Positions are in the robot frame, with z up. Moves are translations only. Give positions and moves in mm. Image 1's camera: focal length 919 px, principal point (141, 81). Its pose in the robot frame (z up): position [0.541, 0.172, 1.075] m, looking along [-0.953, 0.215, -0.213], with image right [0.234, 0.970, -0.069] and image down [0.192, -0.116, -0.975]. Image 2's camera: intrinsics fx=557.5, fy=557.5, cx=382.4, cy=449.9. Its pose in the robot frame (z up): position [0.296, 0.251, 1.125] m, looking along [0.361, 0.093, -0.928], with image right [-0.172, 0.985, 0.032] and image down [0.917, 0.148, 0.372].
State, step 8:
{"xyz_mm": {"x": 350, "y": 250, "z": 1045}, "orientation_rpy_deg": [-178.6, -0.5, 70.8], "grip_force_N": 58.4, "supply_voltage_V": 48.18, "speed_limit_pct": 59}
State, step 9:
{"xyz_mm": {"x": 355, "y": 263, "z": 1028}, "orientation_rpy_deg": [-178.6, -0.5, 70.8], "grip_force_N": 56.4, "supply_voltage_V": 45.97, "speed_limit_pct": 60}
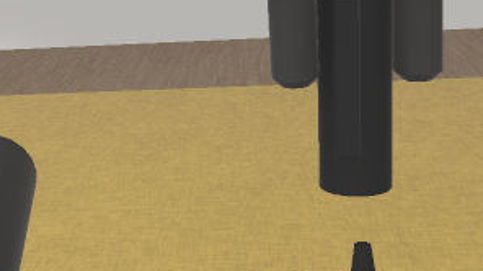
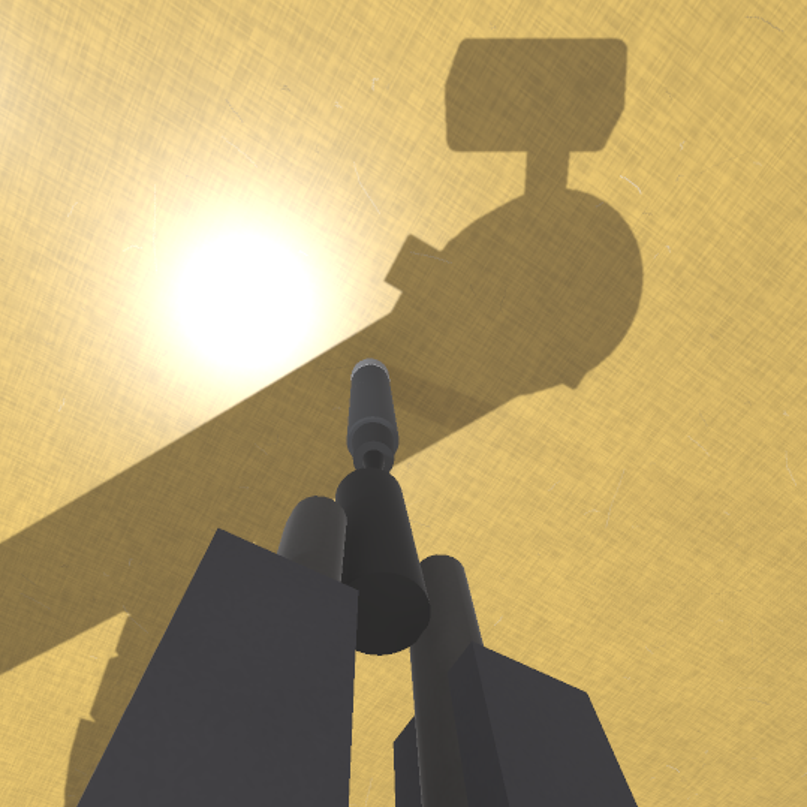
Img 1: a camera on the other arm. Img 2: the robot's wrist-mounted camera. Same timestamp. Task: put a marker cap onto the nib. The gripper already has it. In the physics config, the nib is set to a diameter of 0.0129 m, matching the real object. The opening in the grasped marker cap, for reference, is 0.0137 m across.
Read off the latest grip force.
56.4 N
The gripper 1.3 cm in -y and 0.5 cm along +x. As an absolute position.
{"x": 360, "y": 250, "z": 1028}
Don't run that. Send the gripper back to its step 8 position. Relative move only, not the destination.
{"x": -5, "y": -13, "z": 17}
